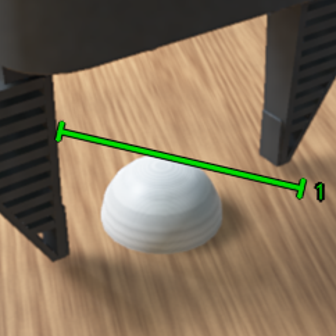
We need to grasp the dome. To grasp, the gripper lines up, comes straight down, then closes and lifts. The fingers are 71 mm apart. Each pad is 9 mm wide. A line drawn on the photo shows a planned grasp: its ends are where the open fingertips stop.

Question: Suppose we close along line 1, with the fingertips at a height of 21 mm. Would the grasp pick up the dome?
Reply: No.
